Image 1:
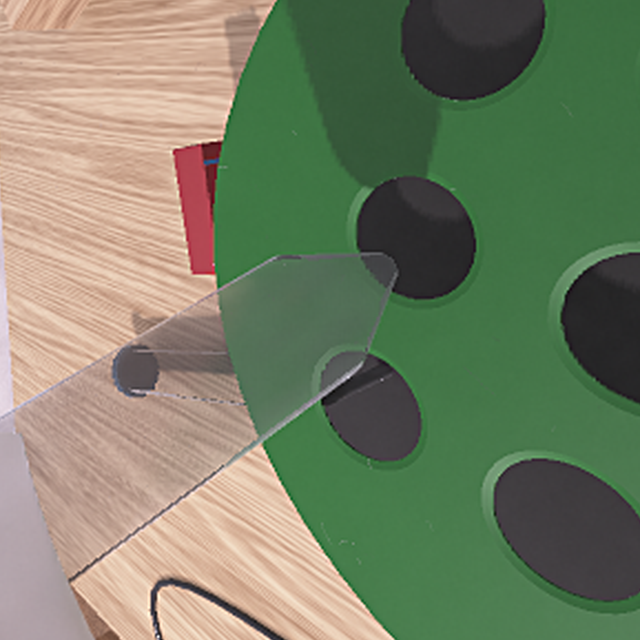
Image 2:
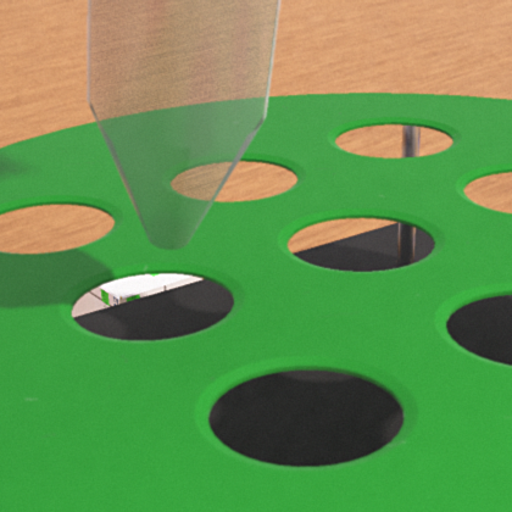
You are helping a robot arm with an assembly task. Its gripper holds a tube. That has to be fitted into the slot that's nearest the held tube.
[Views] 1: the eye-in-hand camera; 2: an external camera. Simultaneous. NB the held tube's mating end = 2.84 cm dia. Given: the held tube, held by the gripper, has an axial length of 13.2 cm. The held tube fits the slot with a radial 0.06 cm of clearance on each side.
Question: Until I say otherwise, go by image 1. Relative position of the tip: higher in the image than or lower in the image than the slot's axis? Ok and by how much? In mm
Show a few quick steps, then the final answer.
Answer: Tip at (383, 267), slot at (409, 239)
Gap along the axis ≈ 12.3 mm
Pushed straight in, it lands at (414, 256)
Its miss has a component of 18.3 px toward the bottom of the picture
Scale that way ≈ 4.36 px/mm
Offset = 18.3 / 4.36 = 4.2 mm
=> 4.2 mm lower
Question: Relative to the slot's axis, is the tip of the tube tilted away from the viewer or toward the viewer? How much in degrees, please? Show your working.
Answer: If it were straight, the tube would be seen about 36° from end-on
It's seen about 45° from end-on
Its tail end leans 45 - 36 = 9° away from the viewer, so its tip points toward the viewer
=> 9° toward
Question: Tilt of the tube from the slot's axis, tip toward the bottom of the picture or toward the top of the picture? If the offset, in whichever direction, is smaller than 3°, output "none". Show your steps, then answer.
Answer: Tip at (383, 267)
50 mm back along its center line: (222, 372)
If it were straight, that would be at (223, 320)
The difference has a component of 51.7 px toward the bottom of the picture
At about 5.4 px/mm, that's 51.7 / 5.4 = 9.6 mm
Its tail end leans asin(9.6 / 50) = 11° that way, so its tip points toward the top of the picture
=> up
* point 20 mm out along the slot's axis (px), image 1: (356, 255)
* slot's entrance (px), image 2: (152, 299)
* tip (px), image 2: (168, 238)
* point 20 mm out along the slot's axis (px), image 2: (143, 193)
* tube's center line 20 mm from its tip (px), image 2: (175, 133)
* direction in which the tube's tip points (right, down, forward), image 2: [-0.11, 0.72, 0.68]
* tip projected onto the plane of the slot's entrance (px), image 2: (173, 302)
